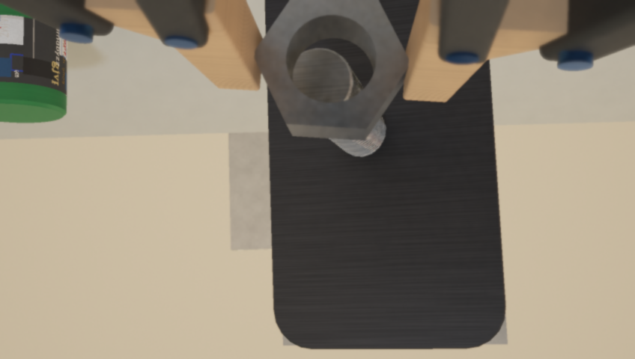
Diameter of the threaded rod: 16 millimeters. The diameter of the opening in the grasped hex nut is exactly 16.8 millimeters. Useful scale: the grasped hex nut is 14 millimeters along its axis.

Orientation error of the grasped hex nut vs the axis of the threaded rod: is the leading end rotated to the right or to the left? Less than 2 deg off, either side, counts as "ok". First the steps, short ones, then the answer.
Leading end at (333, 77)
10 mm back along its center line: (331, 63)
If it were straight, that would be at (323, 64)
The difference has a component of 8.4 px to the right
At about 5.13 px/mm, that's 8.4 / 5.13 = 1.6 mm
Its tail end leans asin(1.6 / 10) = 9° that way, so its leading end points to the left
Answer: Left

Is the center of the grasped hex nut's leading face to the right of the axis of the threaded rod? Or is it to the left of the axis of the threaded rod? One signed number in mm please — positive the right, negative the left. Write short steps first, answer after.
Leading end at (333, 77), threaded rod at (316, 82)
Gap along the axis ≈ 4.3 mm
Pushed straight on, it lands at (337, 82)
Its miss has a component of 20.1 px to the right
Scale that way ≈ 4.59 px/mm
Offset = 20.1 / 4.59 = 4.4 mm
Answer: 4.4

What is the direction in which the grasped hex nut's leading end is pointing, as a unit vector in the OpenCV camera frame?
[0.05, 0.10, 0.99]
